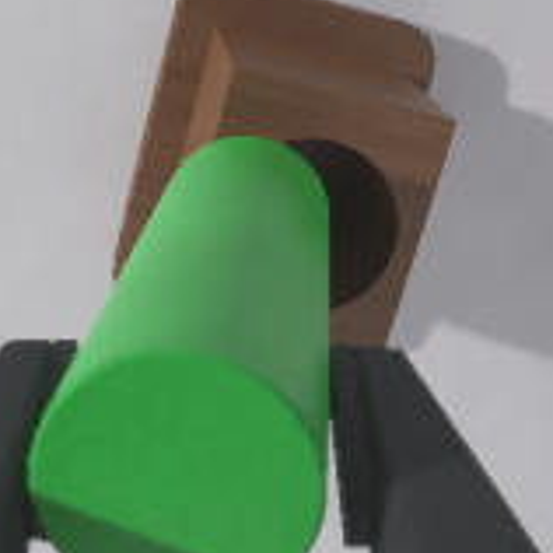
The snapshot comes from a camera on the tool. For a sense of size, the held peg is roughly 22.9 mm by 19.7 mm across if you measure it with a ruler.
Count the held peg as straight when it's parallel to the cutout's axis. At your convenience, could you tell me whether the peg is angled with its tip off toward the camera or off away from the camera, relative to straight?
Away
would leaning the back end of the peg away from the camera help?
yes
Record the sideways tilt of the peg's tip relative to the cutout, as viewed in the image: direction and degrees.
Right, 7.0°
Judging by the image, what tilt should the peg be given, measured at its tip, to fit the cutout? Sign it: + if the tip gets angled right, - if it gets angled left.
-7.0°
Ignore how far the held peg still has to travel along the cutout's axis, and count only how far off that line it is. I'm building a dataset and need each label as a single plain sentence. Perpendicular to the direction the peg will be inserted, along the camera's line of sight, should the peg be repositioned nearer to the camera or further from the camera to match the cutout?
It should be repositioned further from the camera.
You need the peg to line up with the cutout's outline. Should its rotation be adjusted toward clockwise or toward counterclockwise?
It should be adjusted toward clockwise.
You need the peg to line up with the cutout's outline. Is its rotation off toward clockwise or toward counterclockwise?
It's off toward counterclockwise.
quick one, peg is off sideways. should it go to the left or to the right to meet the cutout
to the right
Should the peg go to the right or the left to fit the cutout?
It should go to the right.
